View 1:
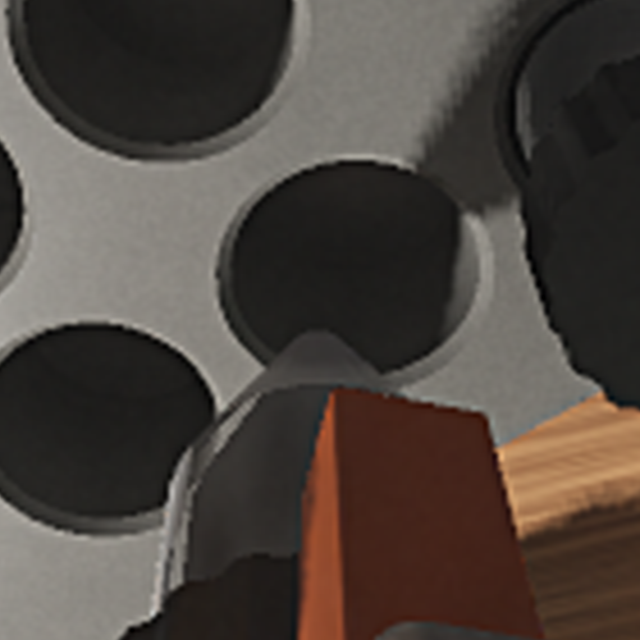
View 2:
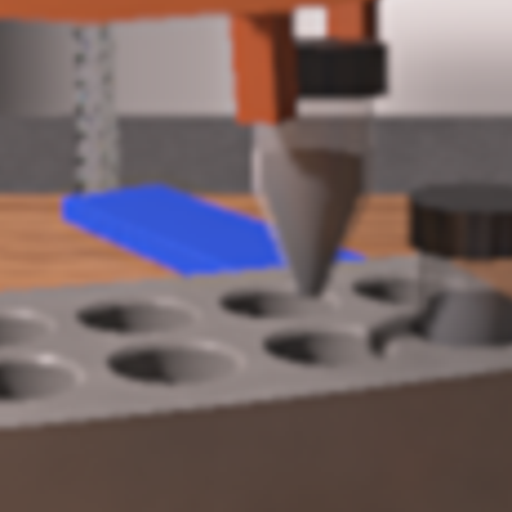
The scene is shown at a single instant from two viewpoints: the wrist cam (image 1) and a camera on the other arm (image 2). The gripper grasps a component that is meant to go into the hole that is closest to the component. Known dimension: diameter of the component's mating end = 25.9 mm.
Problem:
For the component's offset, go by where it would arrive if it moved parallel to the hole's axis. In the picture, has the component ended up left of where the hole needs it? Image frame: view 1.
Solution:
Yes
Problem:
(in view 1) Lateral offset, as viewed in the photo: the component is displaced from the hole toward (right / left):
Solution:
Left
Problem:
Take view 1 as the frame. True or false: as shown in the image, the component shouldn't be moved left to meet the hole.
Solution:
True
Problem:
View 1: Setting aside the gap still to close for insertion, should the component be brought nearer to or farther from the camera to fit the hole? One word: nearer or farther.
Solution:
nearer
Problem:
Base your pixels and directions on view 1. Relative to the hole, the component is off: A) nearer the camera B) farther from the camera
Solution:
B
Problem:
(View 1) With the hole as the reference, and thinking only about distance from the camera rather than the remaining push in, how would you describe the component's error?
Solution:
Further from the camera than the target
